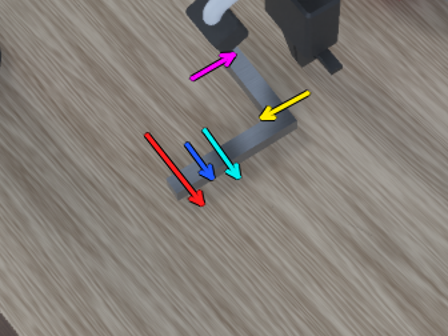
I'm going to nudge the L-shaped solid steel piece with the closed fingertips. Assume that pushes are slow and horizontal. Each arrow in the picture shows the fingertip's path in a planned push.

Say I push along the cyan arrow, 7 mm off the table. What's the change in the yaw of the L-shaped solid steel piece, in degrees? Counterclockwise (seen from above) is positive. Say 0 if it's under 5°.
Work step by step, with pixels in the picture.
The push goes from [204, 130] to [238, 176].
In the picture, it goes mostly down.
The center of mass is at [240, 126].
The push's line passes left of the center of mass.
Pushing down, left of the center of mass, turns it counterclockwise.
Answer: 25
